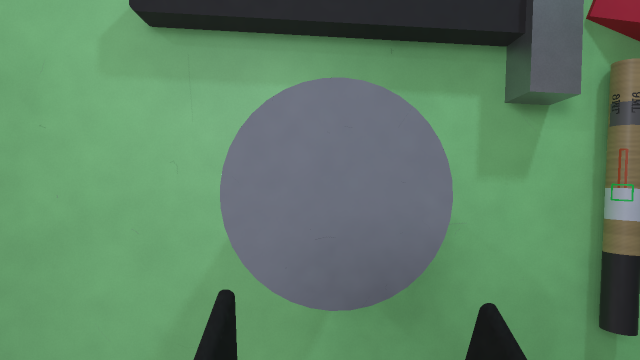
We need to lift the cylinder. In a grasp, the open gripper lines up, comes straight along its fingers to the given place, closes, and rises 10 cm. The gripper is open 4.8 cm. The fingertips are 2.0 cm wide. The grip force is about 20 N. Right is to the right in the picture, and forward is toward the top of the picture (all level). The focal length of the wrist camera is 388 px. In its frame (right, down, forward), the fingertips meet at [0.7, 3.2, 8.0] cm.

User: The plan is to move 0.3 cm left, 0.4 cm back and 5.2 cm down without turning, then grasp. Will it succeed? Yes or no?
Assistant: No

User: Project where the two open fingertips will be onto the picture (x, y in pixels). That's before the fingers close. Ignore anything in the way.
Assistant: [256, 286] and [397, 293]

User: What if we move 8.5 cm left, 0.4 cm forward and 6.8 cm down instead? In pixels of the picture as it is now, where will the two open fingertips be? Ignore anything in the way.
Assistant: [45, 254] and [172, 261]

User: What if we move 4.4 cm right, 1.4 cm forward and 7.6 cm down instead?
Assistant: [384, 224] and [501, 230]
